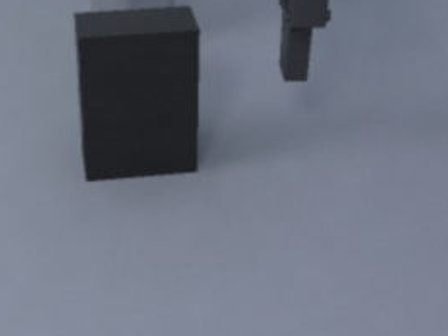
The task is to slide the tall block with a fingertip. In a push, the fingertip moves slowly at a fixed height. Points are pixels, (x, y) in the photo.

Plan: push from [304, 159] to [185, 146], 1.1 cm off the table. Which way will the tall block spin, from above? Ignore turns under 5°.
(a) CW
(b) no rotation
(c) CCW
b
